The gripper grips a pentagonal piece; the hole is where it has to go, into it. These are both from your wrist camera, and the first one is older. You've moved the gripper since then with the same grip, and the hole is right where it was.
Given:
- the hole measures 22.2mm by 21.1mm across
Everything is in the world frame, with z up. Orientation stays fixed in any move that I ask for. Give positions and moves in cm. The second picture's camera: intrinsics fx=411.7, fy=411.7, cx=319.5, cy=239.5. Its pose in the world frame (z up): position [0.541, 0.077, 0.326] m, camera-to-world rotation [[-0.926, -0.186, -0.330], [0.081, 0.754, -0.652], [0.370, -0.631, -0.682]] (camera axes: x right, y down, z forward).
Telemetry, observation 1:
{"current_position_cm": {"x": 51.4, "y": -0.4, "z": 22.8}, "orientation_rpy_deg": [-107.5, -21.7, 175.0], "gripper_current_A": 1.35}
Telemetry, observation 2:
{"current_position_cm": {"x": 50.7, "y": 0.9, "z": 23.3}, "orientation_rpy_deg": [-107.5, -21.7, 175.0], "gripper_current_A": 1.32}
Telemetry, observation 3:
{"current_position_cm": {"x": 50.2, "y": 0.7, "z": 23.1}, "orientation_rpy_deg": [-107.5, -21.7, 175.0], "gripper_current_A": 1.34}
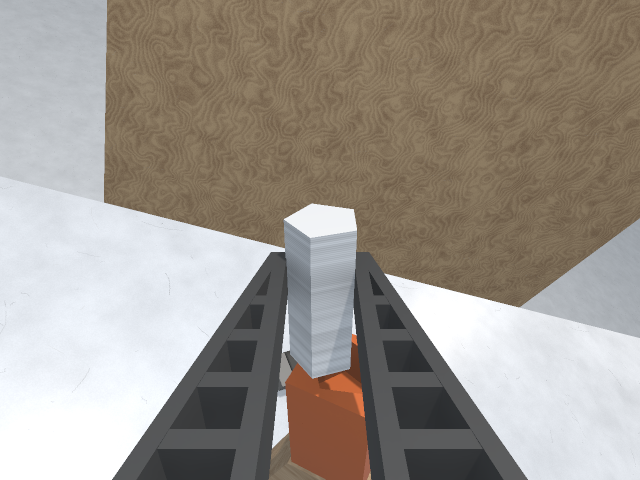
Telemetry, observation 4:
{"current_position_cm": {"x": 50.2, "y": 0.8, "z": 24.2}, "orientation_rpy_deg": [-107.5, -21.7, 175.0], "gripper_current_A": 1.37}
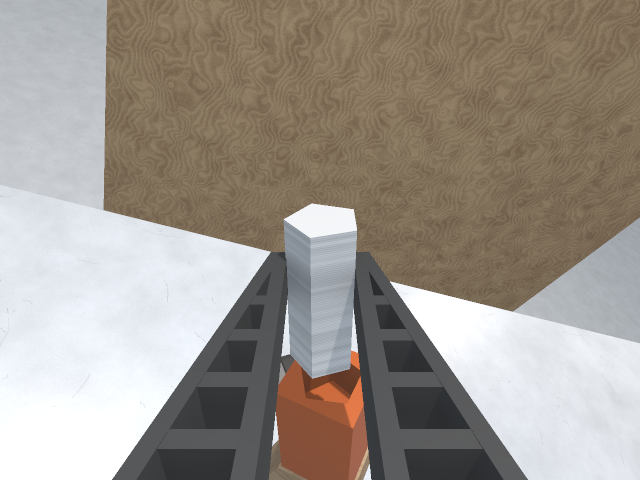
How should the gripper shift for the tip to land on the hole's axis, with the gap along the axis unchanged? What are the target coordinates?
{"x": 49.9, "y": 0.3, "z": 24.2}
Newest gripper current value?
1.37 A
